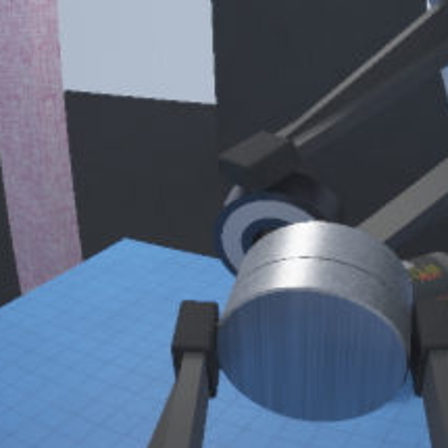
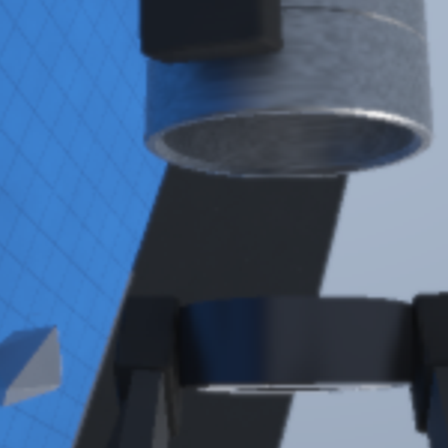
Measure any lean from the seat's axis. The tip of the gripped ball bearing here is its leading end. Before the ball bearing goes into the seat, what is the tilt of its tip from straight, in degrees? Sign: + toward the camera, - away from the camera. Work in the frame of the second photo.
-3°
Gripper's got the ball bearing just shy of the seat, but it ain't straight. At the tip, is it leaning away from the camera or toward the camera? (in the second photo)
Away
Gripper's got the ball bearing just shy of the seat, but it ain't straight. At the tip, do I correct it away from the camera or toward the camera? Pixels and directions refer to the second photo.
Toward
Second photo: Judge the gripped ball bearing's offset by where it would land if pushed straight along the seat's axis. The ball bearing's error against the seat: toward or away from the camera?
Away
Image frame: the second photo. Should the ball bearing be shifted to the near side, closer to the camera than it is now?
Yes
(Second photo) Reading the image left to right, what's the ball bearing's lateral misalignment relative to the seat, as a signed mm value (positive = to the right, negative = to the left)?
+1 mm
